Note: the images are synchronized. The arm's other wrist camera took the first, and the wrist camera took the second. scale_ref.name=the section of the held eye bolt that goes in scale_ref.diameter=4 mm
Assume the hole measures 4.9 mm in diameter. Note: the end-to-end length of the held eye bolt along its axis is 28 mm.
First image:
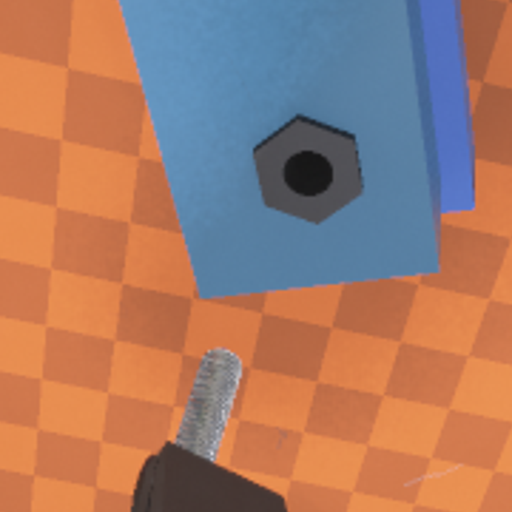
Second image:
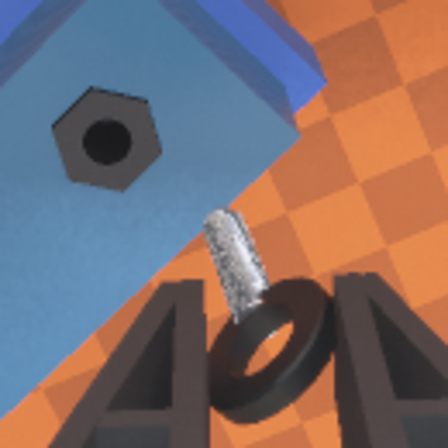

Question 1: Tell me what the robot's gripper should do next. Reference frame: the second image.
Tilt the held eye bolt's rear end 4.9 degrees left and 4.0 degrees towards the camera, pivoting on its tip. Move the held eye bolt 10 mm left and 2 mm towards the camera. Then guide it straight in.
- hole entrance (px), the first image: (308,173)
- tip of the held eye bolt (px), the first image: (222,363)
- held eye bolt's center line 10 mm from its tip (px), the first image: (199,437)
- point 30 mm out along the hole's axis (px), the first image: (282,370)
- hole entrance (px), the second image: (107,142)
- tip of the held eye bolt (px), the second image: (224,226)
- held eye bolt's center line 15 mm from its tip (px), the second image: (254,309)
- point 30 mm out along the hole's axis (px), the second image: (113,269)
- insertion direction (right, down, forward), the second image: [-0.03, -0.43, 0.90]
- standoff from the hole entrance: 20 mm
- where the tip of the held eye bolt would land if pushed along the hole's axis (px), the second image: (208,147)
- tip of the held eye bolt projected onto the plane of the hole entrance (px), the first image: (243,241)
